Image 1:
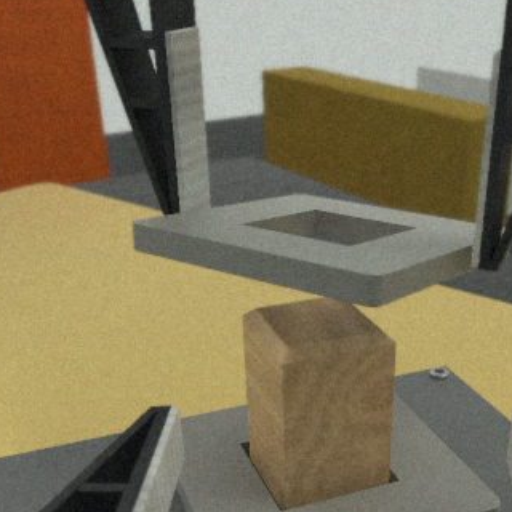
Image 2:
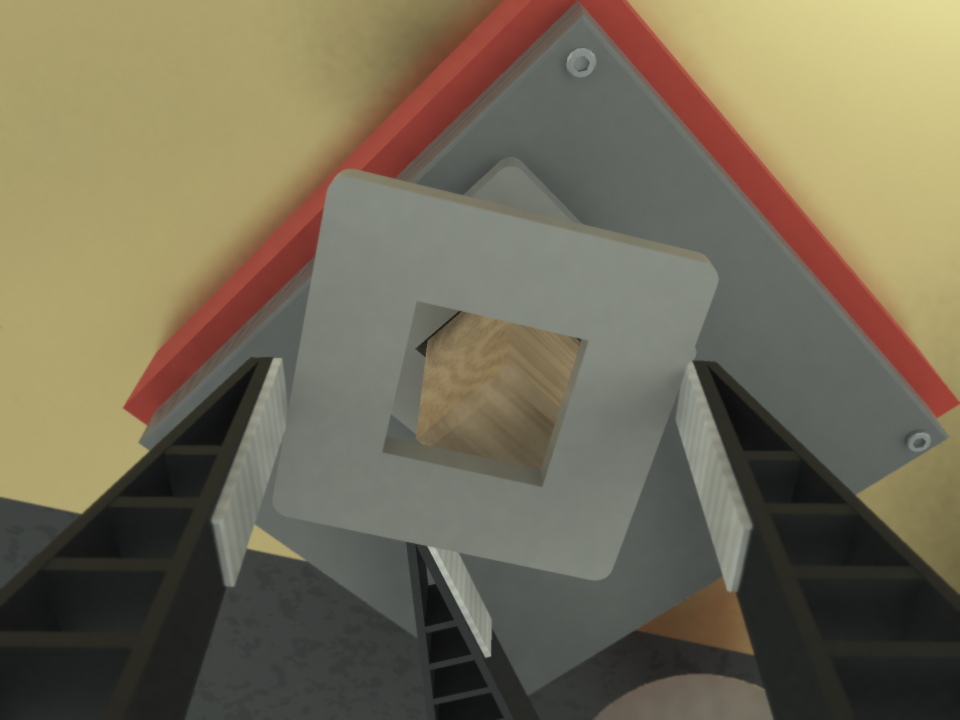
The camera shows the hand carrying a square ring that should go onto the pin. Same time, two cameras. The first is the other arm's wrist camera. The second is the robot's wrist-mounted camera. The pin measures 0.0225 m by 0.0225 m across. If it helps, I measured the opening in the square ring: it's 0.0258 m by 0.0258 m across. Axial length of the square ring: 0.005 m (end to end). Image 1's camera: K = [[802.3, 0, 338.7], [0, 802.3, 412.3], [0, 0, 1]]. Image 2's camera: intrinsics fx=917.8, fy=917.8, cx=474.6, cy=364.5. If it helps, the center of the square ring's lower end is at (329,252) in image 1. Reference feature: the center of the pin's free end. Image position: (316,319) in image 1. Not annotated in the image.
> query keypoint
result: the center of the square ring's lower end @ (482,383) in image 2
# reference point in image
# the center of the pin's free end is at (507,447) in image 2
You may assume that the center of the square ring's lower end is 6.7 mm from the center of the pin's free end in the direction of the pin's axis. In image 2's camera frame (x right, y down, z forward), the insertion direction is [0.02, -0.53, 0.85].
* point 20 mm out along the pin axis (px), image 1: (316,215)
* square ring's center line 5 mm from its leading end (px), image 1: (330,227)
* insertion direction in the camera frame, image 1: [-0.01, 0.86, 0.52]
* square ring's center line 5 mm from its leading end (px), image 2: (482,397)
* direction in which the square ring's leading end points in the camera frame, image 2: [0.01, -0.41, 0.91]
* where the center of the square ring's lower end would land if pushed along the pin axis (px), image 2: (483,360)
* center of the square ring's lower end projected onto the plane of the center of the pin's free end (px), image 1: (329,283)
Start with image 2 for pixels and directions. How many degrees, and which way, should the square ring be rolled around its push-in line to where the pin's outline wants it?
32° clockwise.
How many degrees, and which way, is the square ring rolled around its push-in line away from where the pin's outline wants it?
32° counterclockwise.
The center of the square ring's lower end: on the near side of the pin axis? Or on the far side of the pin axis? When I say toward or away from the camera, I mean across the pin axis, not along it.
near side
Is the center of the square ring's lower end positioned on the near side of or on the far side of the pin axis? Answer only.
near side
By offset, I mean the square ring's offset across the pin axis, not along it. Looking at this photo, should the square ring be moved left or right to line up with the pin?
It should be moved right.
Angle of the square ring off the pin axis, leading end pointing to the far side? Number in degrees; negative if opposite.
+8
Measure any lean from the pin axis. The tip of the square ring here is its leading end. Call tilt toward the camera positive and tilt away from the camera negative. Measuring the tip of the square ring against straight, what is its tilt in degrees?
-8°
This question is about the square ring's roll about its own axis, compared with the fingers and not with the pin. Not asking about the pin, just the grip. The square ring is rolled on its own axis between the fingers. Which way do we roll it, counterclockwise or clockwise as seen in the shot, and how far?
Counterclockwise, 13°
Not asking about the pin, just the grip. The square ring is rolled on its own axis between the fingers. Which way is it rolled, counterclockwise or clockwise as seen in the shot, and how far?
Clockwise, 13°
